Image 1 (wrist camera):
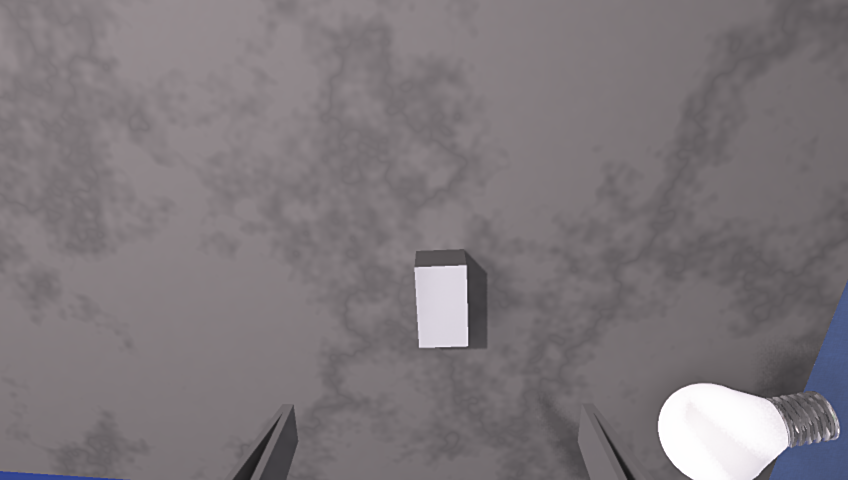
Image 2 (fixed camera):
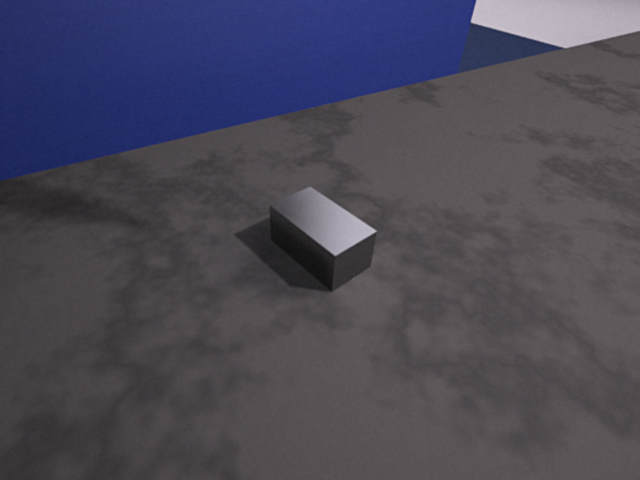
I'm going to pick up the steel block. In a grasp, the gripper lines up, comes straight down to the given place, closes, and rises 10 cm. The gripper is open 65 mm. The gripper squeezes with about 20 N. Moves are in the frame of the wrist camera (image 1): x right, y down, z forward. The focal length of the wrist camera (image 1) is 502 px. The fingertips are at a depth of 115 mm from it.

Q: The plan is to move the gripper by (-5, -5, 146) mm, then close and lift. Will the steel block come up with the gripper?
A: Yes.
